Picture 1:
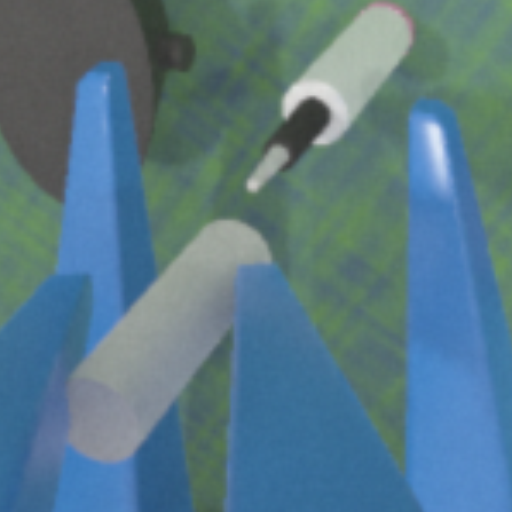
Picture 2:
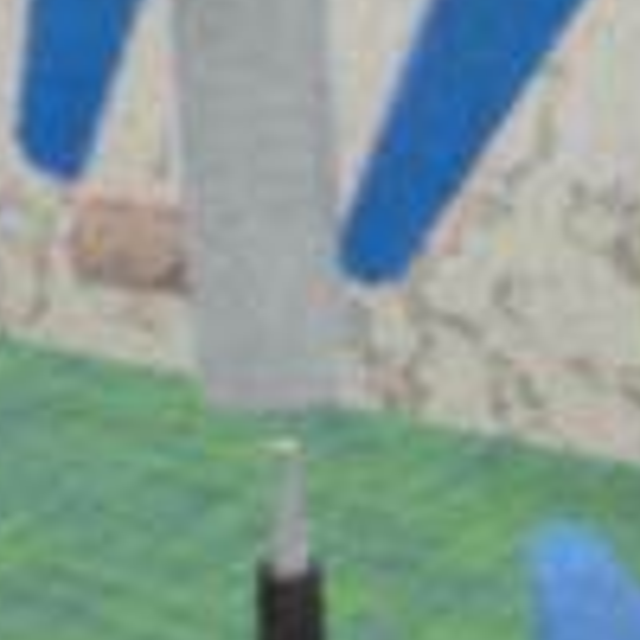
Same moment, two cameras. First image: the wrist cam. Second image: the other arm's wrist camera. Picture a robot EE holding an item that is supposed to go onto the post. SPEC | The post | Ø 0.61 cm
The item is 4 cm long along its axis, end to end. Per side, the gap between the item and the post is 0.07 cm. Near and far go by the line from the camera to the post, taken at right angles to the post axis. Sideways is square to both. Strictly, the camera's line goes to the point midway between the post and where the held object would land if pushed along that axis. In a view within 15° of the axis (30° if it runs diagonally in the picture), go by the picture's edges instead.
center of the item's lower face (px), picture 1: (234, 254)
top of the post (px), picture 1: (252, 185)
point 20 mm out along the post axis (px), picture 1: (196, 251)
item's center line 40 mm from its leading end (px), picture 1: (95, 420)
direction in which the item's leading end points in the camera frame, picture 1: [0.33, -0.36, 0.87]
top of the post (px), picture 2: (284, 445)
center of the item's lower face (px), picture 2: (273, 389)
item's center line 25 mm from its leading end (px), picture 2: (252, 66)
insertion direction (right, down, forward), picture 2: [0.01, 0.96, 0.28]
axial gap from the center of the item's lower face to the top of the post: 0.007 m
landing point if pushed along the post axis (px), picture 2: (277, 479)
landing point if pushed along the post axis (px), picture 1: (254, 230)

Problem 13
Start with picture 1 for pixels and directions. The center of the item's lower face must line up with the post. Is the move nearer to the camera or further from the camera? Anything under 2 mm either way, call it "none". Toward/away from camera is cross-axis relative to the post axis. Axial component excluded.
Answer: nearer

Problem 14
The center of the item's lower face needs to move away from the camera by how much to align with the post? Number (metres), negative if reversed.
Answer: -0.006

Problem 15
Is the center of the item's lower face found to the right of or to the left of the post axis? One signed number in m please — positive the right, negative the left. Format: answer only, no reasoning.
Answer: 0.004

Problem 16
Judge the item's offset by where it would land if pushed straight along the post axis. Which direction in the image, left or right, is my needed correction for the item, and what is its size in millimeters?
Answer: Left, 4 mm

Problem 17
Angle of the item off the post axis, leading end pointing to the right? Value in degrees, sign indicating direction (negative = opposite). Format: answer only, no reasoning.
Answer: 1

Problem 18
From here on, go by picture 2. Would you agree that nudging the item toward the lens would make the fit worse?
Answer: Yes

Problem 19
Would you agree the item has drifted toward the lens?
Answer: Yes
